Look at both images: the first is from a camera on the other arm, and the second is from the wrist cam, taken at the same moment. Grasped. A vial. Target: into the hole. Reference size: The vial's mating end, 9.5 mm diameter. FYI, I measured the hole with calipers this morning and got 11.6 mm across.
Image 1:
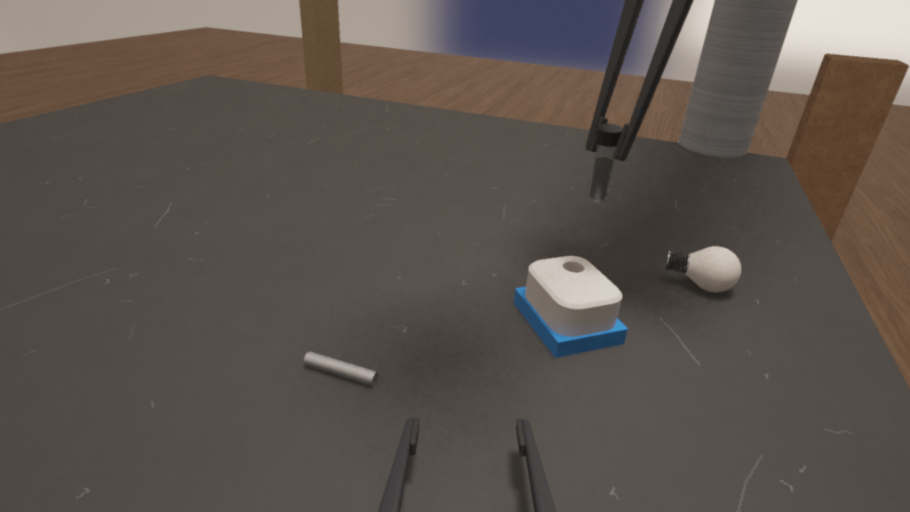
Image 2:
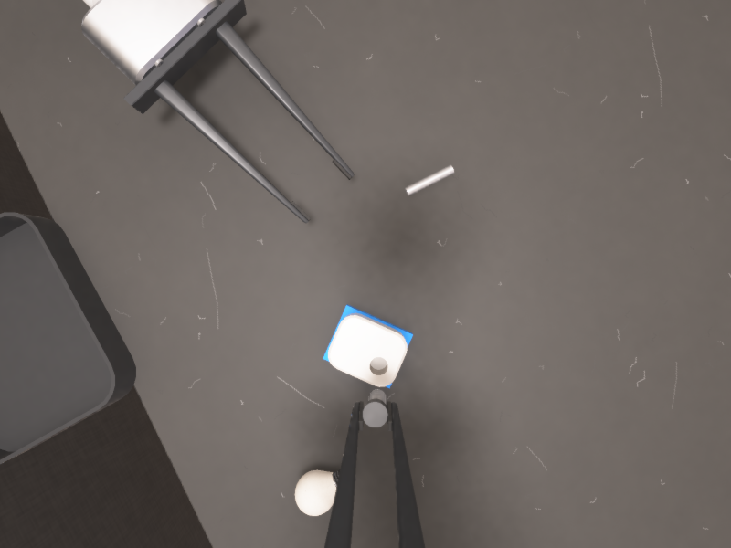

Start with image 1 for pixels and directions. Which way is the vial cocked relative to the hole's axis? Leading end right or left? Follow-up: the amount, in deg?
Right, 1°
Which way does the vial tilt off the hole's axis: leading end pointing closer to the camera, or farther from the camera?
Farther
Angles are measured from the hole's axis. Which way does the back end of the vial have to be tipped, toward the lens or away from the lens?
Away from the lens
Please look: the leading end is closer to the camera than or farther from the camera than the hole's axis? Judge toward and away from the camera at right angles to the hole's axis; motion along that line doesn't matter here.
Farther
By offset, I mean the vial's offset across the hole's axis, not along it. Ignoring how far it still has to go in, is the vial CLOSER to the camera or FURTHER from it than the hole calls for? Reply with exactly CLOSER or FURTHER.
FURTHER
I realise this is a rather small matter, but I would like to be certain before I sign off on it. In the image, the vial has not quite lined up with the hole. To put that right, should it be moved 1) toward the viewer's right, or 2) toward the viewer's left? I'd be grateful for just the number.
2
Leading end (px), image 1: (597, 198)
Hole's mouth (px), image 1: (573, 267)
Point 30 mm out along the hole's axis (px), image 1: (582, 215)
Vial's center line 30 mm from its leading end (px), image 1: (607, 141)
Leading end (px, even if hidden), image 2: (377, 397)
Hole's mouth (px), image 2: (378, 366)
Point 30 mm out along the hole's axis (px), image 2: (379, 377)
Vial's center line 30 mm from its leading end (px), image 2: (375, 411)
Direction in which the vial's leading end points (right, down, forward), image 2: [0.06, 0.09, 0.99]
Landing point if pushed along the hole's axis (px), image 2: (377, 380)
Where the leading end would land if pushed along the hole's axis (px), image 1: (585, 262)
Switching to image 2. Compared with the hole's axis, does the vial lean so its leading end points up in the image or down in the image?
Down
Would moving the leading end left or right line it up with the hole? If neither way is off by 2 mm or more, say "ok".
ok
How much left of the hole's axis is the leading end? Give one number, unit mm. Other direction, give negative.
+0.8
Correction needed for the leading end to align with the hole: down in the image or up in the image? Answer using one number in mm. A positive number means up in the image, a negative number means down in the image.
+9.2
